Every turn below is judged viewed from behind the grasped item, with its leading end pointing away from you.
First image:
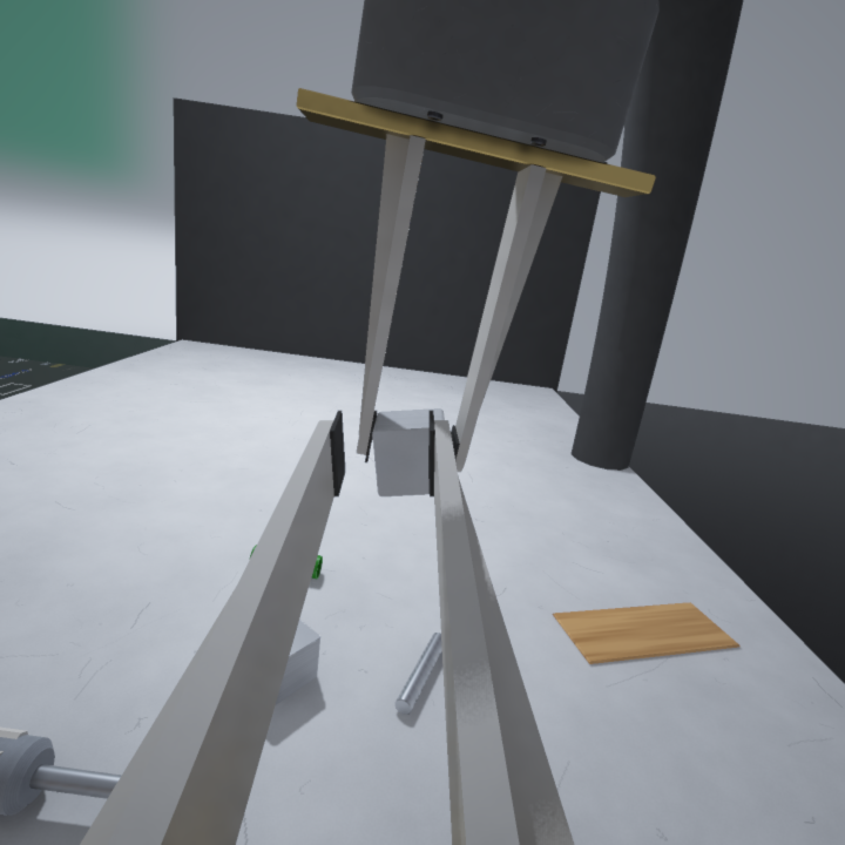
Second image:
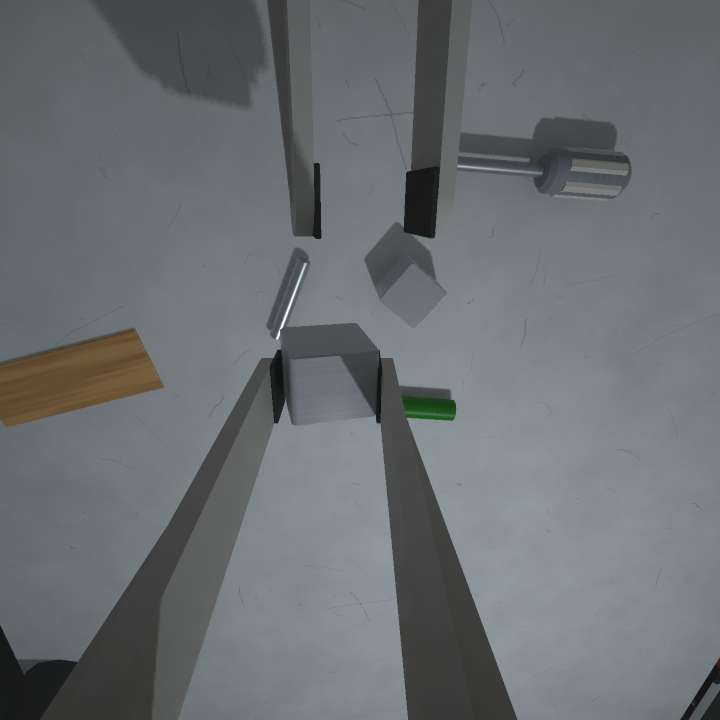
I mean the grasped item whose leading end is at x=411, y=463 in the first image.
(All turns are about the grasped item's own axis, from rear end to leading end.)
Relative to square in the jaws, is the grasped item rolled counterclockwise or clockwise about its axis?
Clockwise
